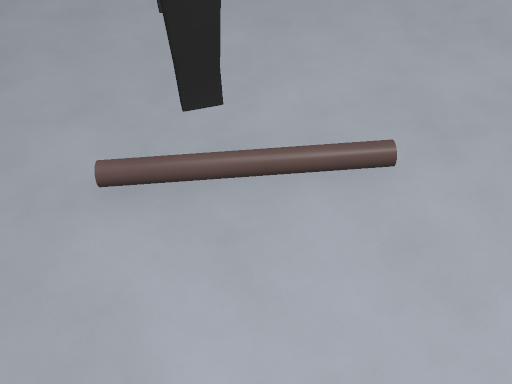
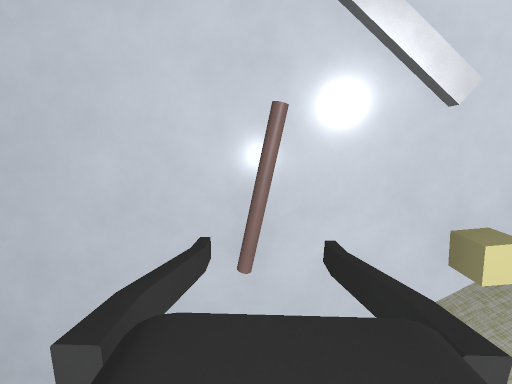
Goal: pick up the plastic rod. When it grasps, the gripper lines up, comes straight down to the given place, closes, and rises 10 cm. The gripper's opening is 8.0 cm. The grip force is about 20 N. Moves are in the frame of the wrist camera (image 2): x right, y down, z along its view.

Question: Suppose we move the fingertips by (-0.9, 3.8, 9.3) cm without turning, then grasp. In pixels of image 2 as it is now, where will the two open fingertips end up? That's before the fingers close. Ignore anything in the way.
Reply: (218, 263) and (291, 265)

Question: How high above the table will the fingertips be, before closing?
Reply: 0.8 cm

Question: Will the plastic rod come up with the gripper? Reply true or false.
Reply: true

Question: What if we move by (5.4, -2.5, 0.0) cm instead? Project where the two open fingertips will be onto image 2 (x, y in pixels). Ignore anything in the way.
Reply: (287, 212) and (400, 215)

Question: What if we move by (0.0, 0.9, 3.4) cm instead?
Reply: (218, 249) and (312, 252)
